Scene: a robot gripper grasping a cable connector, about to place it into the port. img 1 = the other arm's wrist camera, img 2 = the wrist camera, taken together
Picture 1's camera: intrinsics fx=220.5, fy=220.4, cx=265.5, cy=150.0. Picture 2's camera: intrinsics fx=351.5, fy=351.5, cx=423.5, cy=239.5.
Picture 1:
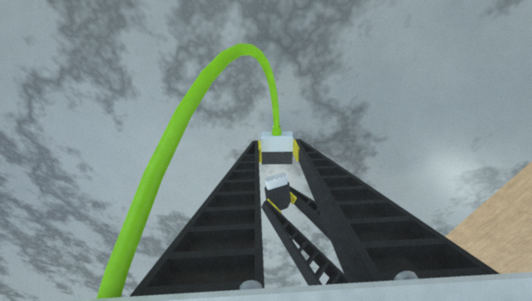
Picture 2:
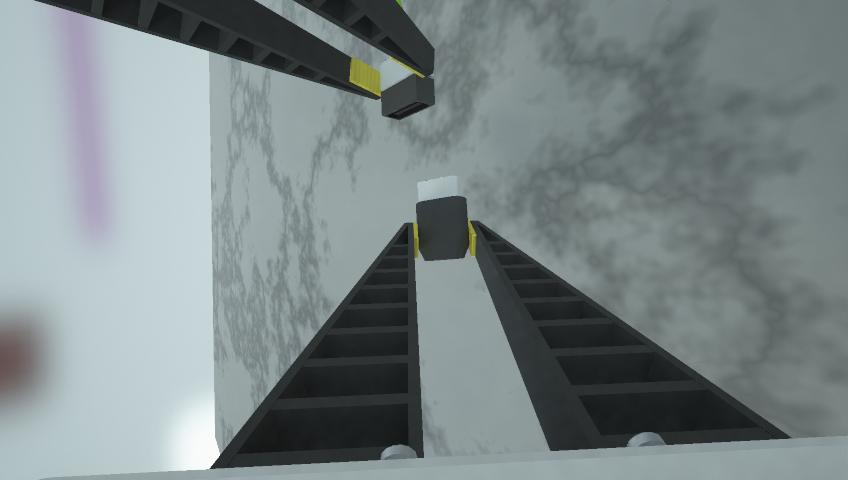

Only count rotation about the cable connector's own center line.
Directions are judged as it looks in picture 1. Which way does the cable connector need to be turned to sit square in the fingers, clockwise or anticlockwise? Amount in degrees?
Anticlockwise, 29°
